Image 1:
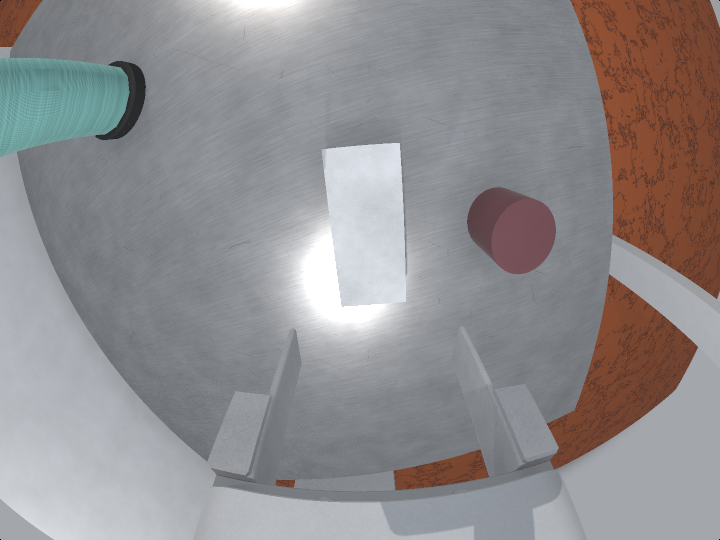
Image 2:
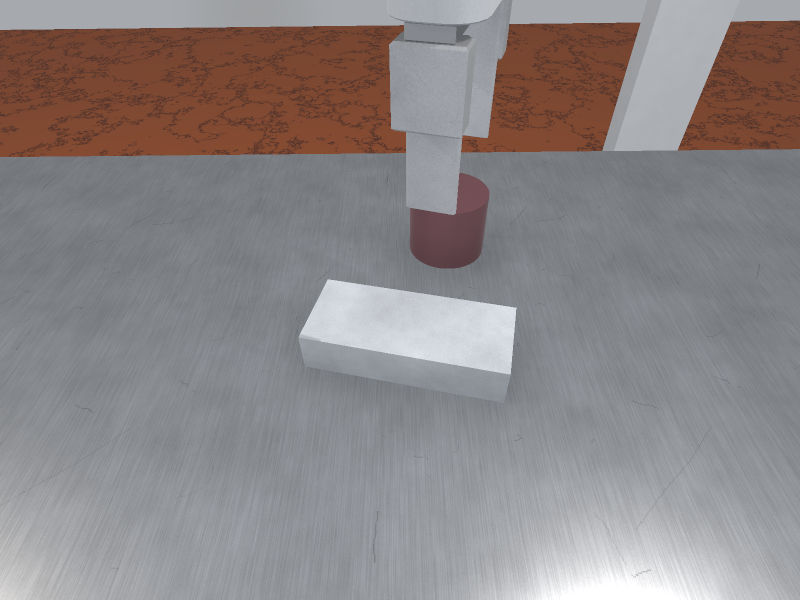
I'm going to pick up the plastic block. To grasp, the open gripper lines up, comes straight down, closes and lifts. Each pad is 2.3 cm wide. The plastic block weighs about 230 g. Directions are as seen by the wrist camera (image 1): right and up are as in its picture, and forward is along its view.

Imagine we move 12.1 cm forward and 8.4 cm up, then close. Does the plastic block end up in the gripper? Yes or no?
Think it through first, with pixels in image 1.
Open fingertips: (327, 217) and (410, 217)
Their height above the table: 0.3 cm
Way in: clear.
The fingers overlap it by 2.8 cm from their tips.
Width at the pads: 6.0 cm
Once gripped, the pads press on it head-on.
Weight: about 230 g
Center of mass: (367, 226), 0.5 cm horizontally from the middle of where it's gripped
The pads can hold that.
Answer: Yes

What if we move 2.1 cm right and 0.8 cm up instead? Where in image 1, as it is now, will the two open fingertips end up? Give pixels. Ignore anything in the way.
(343, 332) and (494, 326)

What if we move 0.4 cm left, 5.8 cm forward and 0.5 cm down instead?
(310, 330) and (420, 329)

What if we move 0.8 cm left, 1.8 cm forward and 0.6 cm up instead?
(291, 328) and (431, 327)

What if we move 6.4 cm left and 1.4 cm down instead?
(190, 363) and (323, 375)

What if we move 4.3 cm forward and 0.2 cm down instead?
(313, 331) and (432, 330)

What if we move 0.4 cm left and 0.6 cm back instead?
(287, 351) and (450, 349)

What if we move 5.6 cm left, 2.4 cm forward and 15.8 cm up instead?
(236, 92) and (345, 80)

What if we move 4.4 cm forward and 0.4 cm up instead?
(313, 321) and (432, 320)
